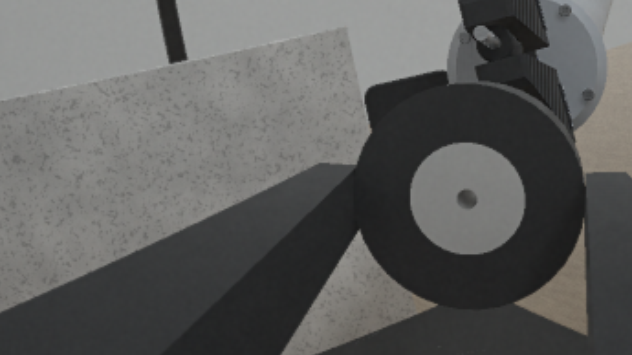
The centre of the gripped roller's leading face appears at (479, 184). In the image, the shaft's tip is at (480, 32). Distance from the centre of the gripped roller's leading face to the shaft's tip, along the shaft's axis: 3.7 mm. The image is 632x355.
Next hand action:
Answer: Tilt the gripped roller's tail end 3° up in the image, pivoting on its leading end. Shift the gripped roller 30 mm up in the image. Then push it straight on.
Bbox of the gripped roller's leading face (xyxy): [378, 81, 583, 282]
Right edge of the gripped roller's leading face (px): (583, 184)
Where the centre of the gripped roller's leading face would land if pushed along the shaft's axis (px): (481, 182)
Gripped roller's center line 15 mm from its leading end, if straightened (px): (468, 192)
